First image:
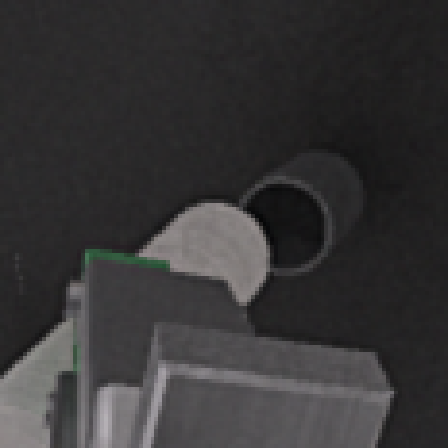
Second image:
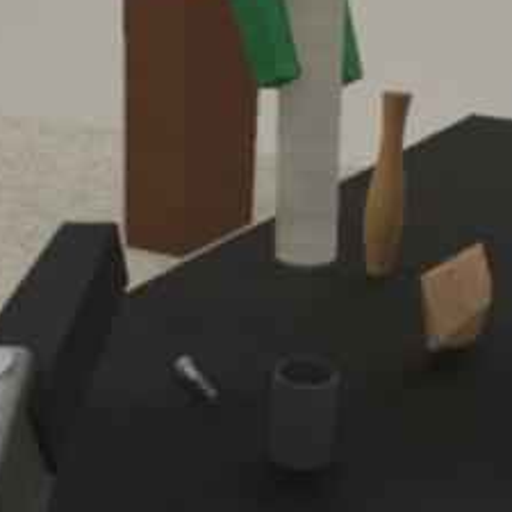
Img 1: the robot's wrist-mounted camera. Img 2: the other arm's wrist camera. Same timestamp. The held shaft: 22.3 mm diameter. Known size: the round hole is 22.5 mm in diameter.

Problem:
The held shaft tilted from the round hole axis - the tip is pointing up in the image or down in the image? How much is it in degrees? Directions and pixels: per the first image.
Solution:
Up, 2.0 deg
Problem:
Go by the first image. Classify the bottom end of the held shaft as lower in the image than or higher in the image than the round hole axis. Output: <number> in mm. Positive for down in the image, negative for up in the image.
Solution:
-7
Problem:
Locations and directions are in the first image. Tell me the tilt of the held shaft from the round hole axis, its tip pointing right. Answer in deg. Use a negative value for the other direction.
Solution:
-4.5
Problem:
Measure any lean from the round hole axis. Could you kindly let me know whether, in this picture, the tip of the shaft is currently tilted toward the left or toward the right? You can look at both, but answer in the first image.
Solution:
The tip is tilted toward the left.
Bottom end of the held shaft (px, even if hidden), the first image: (219, 251)
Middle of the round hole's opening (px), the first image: (283, 226)
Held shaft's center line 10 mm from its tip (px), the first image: (206, 266)
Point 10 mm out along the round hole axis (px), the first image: (271, 236)
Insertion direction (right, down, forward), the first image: [0.43, -0.21, 0.88]
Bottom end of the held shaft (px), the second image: (305, 261)
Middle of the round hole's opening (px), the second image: (306, 372)
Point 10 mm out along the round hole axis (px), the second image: (308, 349)
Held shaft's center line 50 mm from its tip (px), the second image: (308, 123)
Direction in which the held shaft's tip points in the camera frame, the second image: [-0.03, 0.97, 0.26]
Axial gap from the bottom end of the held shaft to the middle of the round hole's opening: 48 mm
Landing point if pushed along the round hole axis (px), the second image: (296, 378)
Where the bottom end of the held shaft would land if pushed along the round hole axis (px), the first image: (284, 201)
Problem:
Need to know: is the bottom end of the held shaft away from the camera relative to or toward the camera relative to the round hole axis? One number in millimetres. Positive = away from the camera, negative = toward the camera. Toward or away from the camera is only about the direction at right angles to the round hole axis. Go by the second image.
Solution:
-6
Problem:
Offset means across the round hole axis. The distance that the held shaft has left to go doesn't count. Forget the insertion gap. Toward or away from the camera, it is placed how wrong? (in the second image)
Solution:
Too much toward the camera
